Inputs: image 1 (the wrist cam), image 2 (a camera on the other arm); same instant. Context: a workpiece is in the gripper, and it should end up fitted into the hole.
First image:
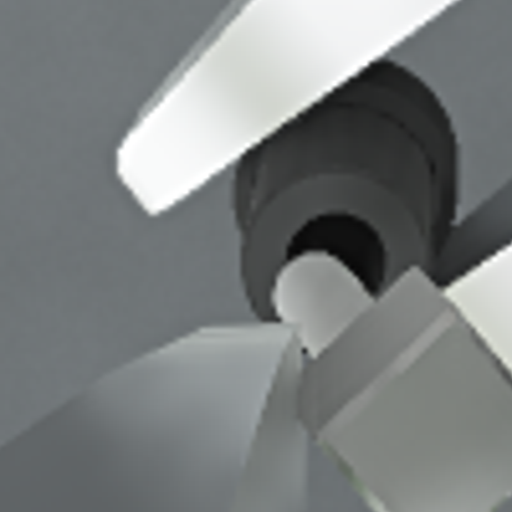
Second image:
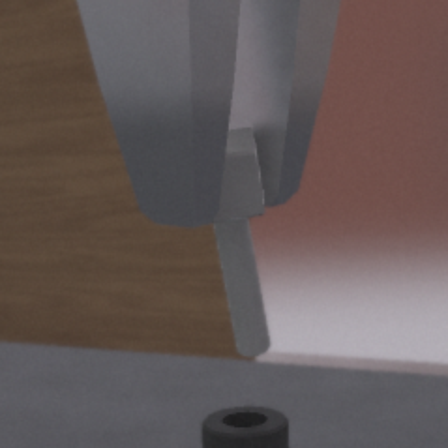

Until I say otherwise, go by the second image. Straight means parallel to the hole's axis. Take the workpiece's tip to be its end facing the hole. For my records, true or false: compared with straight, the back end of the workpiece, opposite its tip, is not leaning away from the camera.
True
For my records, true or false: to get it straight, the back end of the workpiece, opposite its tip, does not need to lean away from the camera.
False
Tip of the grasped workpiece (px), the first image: x=311, y=291
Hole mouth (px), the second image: x=244, y=419
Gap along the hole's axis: 9.7 mm
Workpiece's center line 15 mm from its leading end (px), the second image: x=236, y=249
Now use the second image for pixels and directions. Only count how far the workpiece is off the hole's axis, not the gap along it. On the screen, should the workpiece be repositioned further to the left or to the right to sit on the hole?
It should be repositioned further to the left.
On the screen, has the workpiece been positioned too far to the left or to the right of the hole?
It has been positioned too far to the right.
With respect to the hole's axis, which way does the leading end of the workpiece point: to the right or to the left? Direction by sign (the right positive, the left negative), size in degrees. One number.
8
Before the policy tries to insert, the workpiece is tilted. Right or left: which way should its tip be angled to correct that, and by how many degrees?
Left, 8 degrees
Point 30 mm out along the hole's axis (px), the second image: x=238, y=201
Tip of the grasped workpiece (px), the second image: x=254, y=349
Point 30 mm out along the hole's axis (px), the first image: x=312, y=432
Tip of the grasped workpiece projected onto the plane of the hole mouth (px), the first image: x=319, y=243
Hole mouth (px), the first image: x=335, y=263
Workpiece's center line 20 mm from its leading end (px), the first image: x=395, y=386
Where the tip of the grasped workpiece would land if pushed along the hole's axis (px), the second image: x=256, y=419
